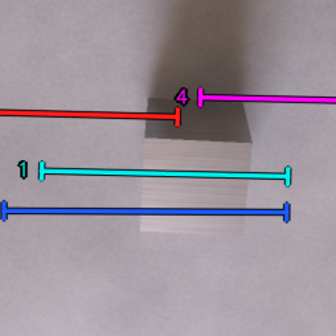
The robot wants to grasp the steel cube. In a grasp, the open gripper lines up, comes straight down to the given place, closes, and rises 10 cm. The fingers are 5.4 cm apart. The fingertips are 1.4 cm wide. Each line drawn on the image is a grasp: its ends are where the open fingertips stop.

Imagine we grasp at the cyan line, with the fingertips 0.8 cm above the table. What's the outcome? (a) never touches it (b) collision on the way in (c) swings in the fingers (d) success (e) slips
d
